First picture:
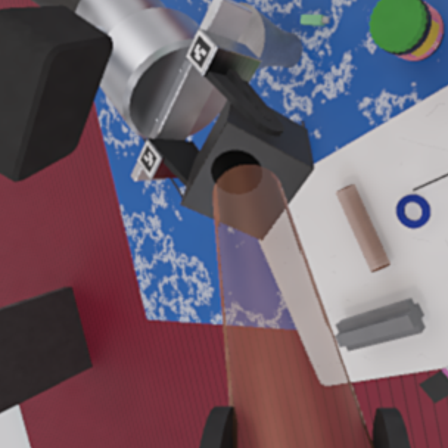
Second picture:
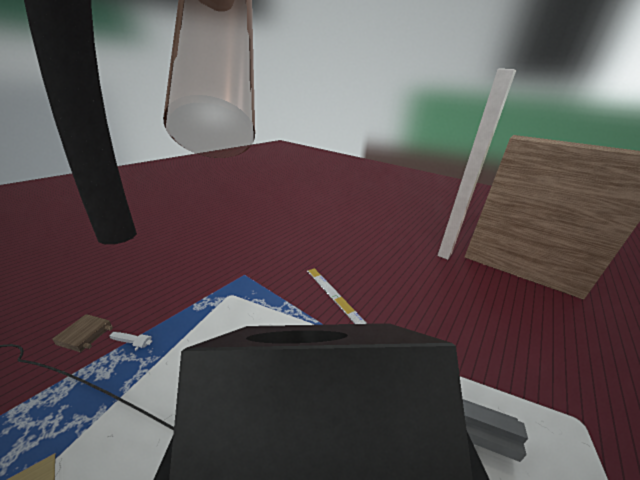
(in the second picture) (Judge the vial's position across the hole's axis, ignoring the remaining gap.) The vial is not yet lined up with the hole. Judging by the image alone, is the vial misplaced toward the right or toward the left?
Toward the left

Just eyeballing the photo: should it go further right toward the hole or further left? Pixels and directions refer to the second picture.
It should go further right.

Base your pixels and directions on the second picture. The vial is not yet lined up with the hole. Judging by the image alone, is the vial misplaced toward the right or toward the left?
Toward the left

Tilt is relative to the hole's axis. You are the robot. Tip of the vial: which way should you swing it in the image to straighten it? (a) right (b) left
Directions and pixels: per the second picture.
b

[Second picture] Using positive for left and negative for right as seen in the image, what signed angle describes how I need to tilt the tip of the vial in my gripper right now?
3°

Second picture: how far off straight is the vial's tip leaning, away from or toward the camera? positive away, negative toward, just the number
-9°

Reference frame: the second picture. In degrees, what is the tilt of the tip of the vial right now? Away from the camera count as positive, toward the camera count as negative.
-9°

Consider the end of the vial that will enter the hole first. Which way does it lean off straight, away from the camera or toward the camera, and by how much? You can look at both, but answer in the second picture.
Toward the camera, 9°
